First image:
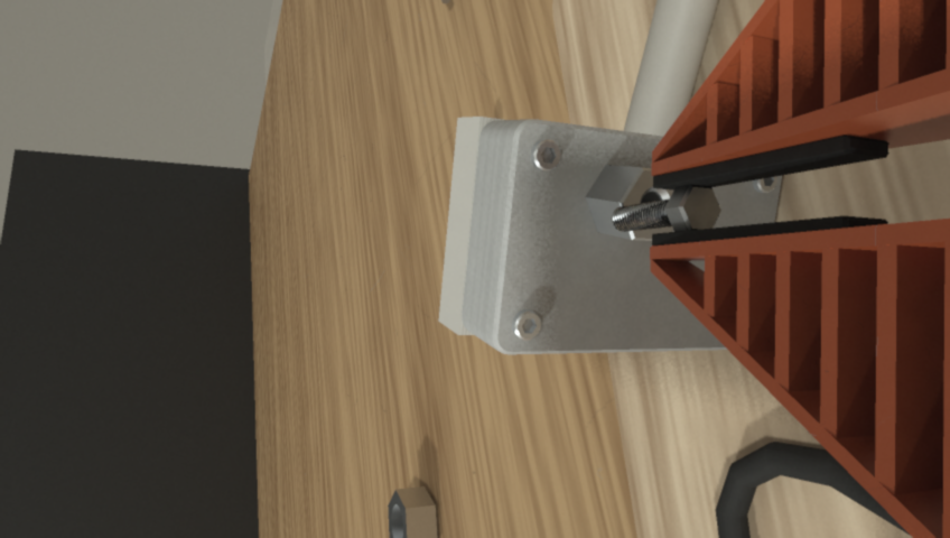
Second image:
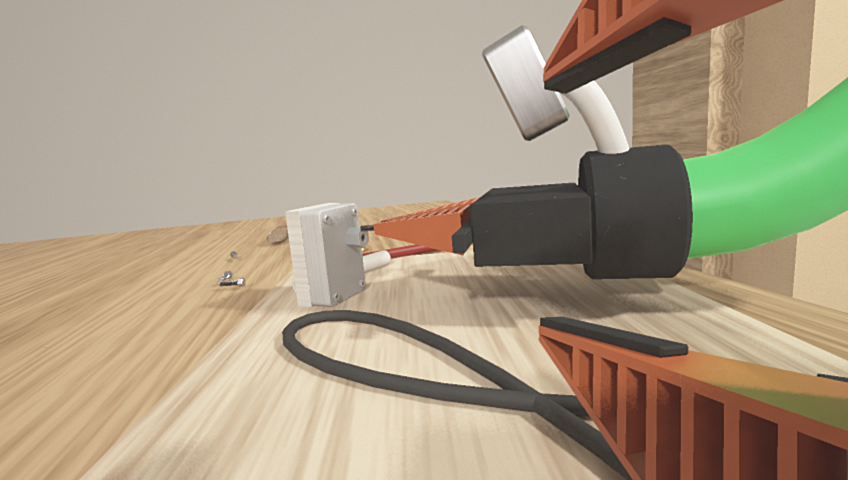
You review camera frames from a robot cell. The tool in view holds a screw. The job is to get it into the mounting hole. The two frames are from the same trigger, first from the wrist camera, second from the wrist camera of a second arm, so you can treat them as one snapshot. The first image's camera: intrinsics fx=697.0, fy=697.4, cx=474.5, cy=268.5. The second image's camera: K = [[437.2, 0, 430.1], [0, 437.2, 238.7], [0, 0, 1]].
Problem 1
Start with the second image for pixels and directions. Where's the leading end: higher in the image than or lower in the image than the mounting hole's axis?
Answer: Higher
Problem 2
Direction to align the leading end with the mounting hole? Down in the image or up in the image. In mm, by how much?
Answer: Down, 5.7 mm
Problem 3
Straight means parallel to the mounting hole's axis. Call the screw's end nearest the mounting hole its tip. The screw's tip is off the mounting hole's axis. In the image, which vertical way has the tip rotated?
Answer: Down
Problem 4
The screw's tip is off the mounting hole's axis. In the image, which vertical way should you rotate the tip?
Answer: Up
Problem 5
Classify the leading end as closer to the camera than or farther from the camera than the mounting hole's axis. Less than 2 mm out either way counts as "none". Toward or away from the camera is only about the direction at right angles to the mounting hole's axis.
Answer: Closer
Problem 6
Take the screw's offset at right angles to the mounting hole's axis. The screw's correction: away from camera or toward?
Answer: Away from the camera.
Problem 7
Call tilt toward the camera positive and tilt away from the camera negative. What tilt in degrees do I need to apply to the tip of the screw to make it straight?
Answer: -11°
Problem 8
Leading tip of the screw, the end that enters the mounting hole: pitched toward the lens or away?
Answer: Toward the lens
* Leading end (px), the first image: (621,219)
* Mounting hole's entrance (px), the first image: (655,205)
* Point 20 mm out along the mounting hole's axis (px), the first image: (749,219)
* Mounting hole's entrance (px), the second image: (364,237)
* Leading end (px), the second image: (361,228)
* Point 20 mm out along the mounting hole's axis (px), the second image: (391,238)
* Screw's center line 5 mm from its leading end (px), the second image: (368,228)
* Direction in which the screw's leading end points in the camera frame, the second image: [-0.97, 0.04, 0.25]
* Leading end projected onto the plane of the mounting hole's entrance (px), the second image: (360,228)
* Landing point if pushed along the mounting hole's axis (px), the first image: (620,218)
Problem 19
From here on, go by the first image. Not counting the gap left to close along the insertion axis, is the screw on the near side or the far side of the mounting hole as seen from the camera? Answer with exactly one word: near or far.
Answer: near
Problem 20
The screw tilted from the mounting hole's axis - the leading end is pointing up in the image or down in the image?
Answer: Down
